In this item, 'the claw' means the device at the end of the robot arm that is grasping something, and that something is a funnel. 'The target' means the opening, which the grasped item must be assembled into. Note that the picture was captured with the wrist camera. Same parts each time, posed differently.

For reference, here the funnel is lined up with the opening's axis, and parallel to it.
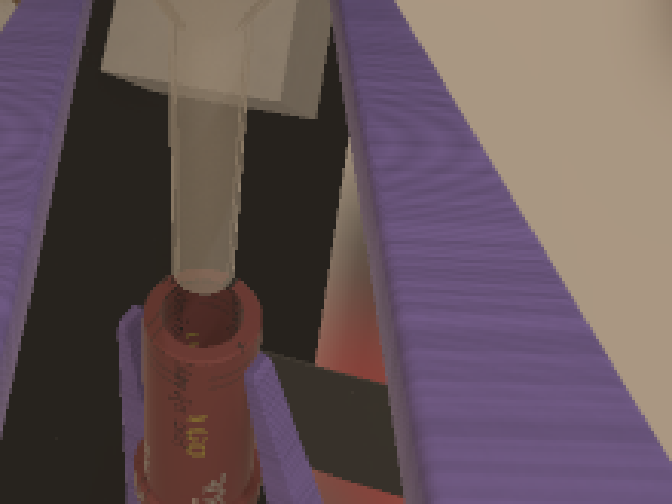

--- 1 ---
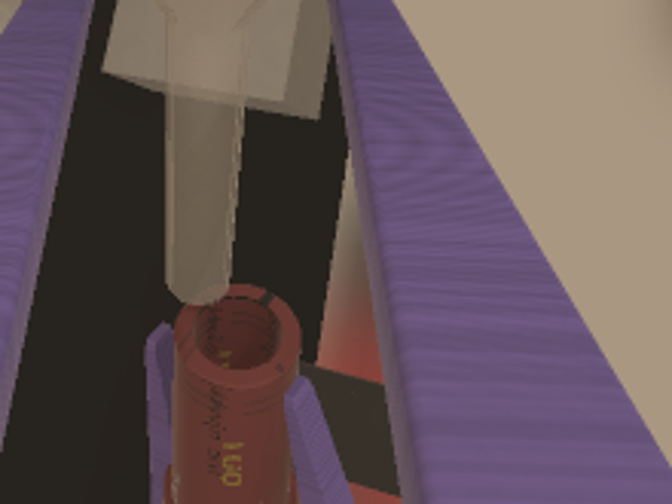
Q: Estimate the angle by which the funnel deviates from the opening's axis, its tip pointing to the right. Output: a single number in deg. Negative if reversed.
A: -1

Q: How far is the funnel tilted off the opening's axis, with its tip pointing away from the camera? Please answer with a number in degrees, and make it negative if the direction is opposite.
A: -3
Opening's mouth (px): [237, 331]

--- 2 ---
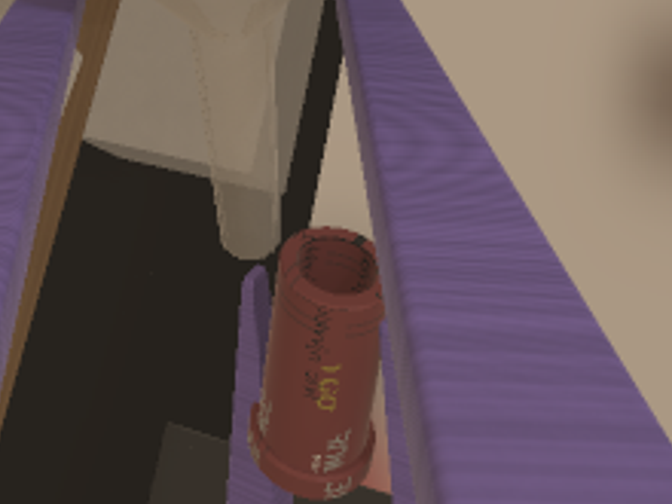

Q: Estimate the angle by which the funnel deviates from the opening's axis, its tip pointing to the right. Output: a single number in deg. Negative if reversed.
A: 7

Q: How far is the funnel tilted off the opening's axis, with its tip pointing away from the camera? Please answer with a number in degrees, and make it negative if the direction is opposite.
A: 13
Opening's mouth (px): [337, 264]

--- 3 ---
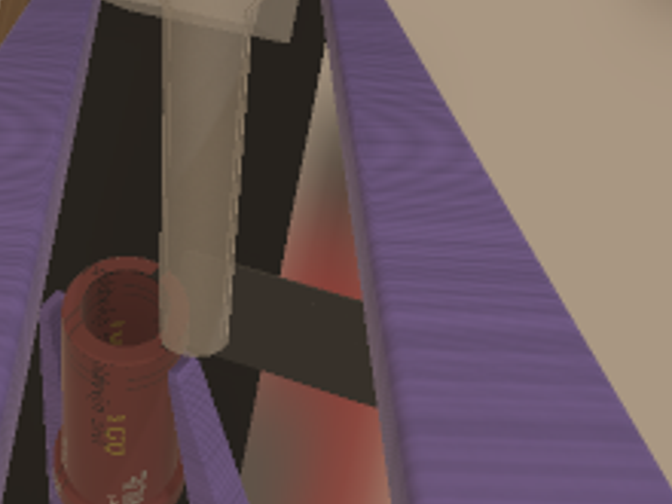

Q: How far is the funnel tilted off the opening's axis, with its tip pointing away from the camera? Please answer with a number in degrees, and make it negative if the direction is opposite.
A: -20
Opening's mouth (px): [125, 306]

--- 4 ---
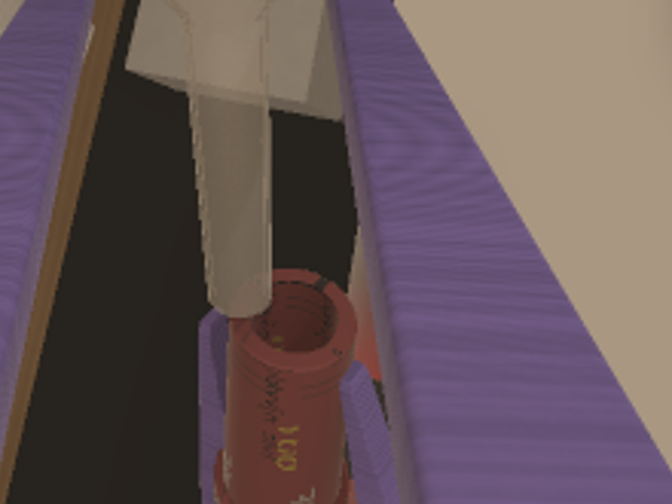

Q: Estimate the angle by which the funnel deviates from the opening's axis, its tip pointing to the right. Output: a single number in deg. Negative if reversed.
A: 5

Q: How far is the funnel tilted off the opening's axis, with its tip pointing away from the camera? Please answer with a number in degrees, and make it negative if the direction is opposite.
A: -5
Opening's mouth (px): [293, 315]

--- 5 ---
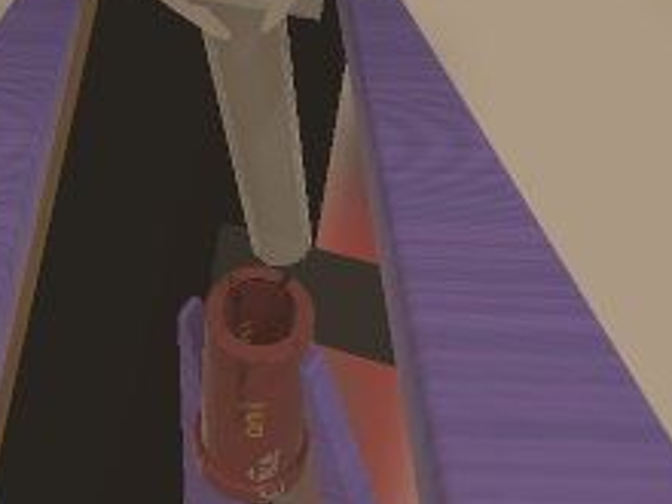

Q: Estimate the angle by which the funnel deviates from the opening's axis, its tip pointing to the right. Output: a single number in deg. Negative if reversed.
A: 10

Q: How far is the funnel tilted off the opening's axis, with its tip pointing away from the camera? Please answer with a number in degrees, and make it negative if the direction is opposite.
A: 1
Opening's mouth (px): [259, 311]

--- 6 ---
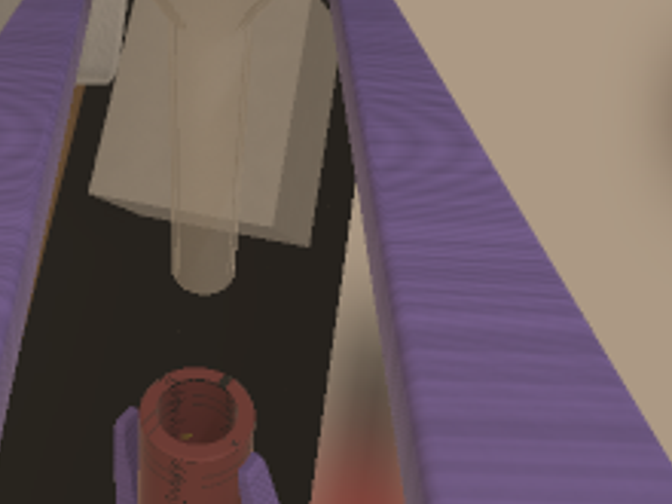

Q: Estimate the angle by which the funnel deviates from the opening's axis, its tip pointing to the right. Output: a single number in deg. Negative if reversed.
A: 0

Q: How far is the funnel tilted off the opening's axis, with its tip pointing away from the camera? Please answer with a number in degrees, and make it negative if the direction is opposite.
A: 6
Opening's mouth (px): [197, 410]

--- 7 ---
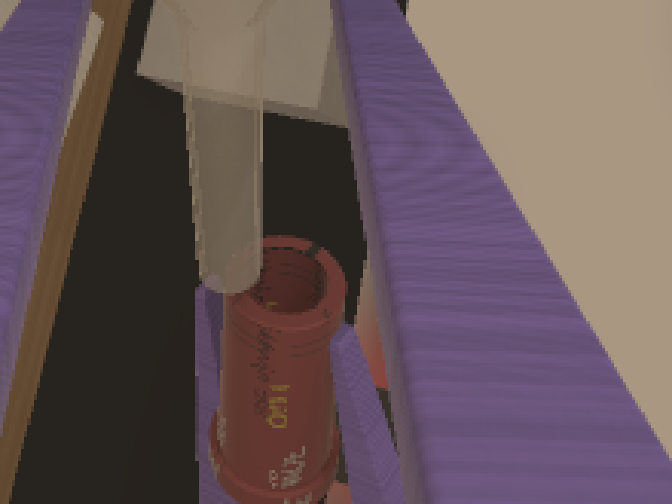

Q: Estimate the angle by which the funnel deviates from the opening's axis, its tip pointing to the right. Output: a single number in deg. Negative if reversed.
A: 3

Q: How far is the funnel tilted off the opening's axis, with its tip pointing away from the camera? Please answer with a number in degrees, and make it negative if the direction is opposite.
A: 1
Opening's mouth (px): [285, 279]
